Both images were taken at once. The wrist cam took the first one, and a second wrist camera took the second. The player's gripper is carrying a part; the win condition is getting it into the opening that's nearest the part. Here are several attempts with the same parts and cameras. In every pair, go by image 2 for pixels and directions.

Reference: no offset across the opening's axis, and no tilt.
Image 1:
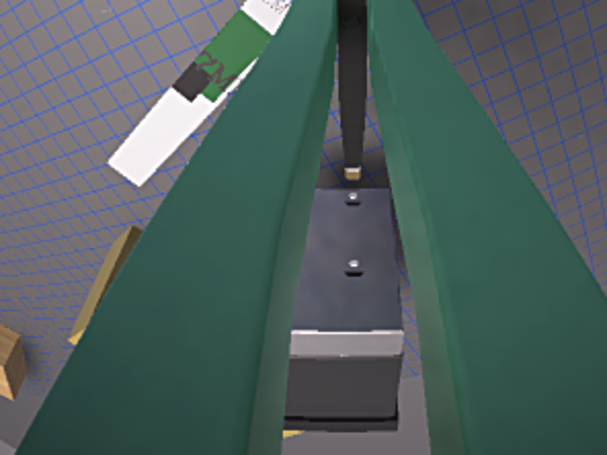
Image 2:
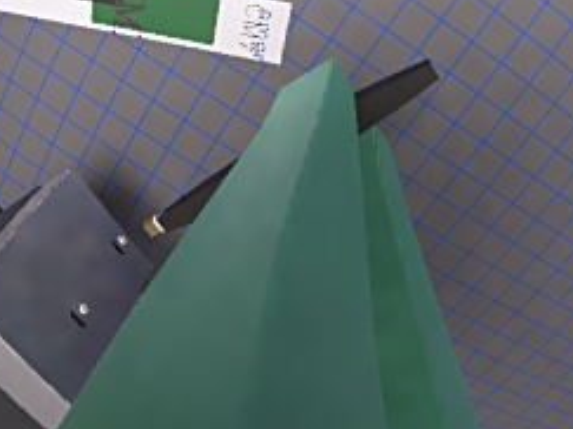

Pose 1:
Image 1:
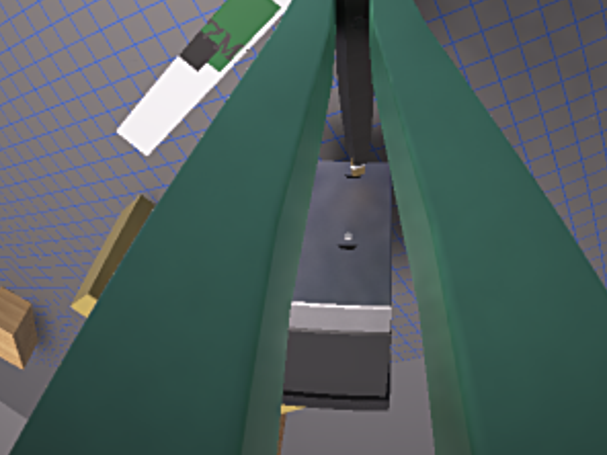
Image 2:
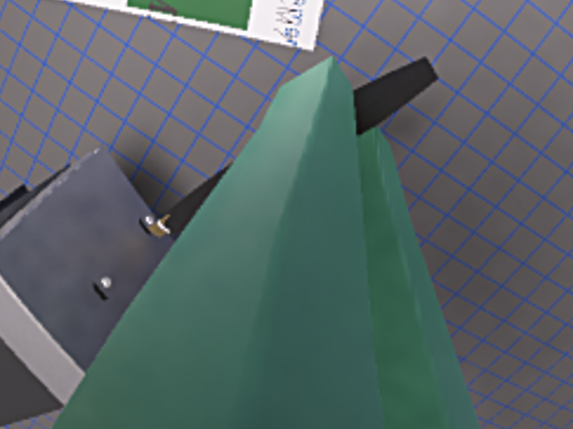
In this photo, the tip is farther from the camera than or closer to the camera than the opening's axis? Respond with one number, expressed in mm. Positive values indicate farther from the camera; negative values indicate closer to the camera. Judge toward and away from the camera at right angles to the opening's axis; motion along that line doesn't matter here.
-1.1
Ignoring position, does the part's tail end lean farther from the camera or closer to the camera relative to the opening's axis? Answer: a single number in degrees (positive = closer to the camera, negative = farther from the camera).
0
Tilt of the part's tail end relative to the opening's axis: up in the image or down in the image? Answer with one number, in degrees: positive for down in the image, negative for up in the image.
-2
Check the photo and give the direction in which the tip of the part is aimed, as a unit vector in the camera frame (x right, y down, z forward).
[-0.84, 0.51, 0.20]

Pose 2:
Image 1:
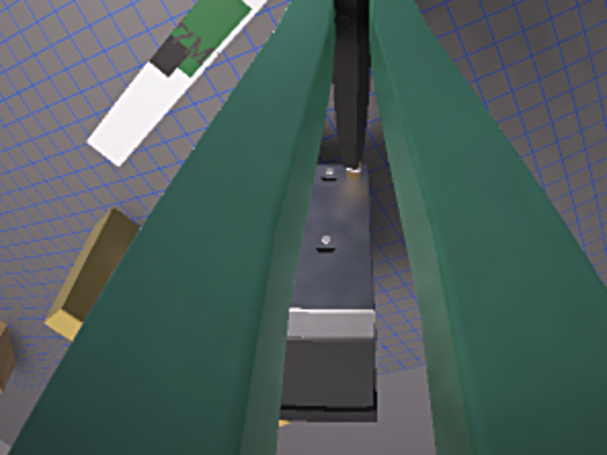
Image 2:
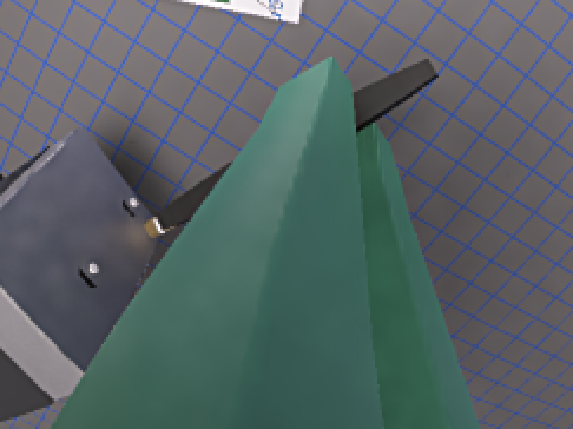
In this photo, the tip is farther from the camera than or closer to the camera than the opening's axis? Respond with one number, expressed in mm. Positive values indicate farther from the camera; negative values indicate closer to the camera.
+2.0
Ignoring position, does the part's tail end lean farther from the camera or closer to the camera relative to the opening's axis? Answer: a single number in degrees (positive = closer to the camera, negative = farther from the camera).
0
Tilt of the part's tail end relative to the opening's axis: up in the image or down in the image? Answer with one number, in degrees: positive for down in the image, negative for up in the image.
0
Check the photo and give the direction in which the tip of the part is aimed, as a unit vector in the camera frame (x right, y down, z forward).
[-0.85, 0.50, 0.15]

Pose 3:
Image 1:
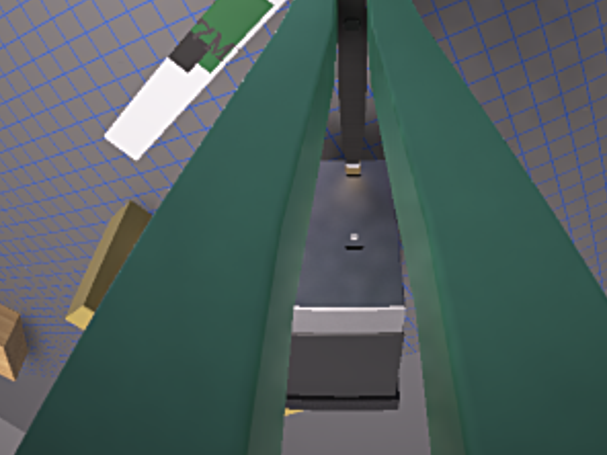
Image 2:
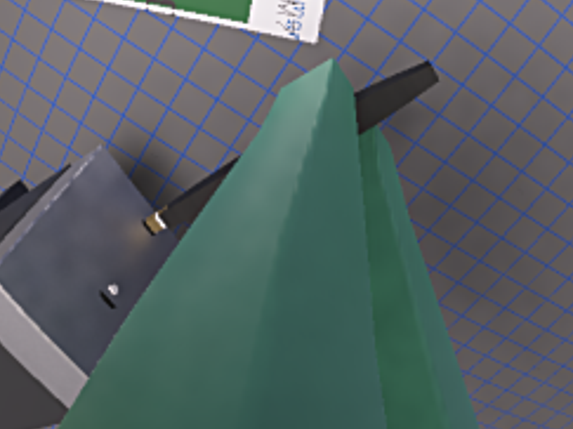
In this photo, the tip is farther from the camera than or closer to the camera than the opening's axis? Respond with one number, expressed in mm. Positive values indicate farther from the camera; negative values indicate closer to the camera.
0.0
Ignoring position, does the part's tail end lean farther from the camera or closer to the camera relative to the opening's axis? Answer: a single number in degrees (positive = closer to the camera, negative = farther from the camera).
0
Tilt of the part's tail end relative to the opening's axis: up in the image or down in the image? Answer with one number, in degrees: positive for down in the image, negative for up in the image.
0
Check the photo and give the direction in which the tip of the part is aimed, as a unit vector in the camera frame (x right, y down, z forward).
[-0.85, 0.48, 0.19]
